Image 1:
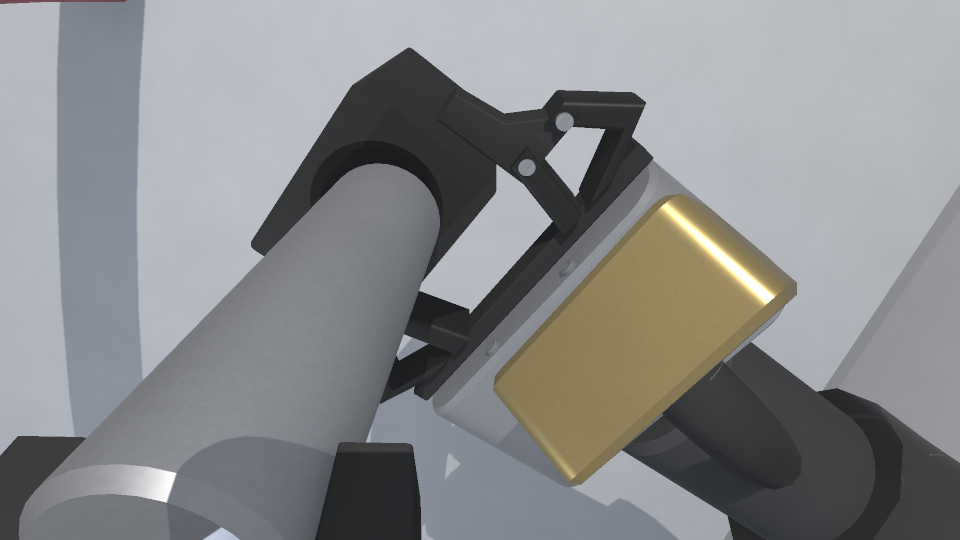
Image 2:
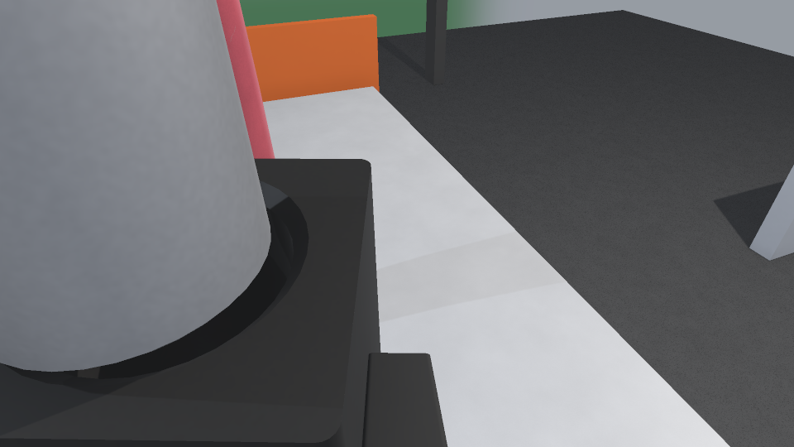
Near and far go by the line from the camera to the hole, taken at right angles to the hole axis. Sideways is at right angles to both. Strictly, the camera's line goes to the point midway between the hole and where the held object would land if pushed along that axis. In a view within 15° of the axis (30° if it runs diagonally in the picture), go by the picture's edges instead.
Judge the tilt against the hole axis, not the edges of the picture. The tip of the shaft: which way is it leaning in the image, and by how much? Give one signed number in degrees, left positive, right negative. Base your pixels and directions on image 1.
-2°

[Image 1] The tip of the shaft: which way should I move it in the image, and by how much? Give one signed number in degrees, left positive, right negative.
2°

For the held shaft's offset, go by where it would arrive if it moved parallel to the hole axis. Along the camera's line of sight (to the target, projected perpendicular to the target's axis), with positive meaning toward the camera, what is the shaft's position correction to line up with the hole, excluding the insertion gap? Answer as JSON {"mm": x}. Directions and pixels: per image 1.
{"mm": 1.1}

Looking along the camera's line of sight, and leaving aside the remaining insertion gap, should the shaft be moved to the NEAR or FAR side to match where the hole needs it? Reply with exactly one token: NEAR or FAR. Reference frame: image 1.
NEAR

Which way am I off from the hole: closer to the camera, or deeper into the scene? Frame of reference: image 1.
Deeper into the scene.

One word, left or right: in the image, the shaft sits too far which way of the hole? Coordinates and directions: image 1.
right
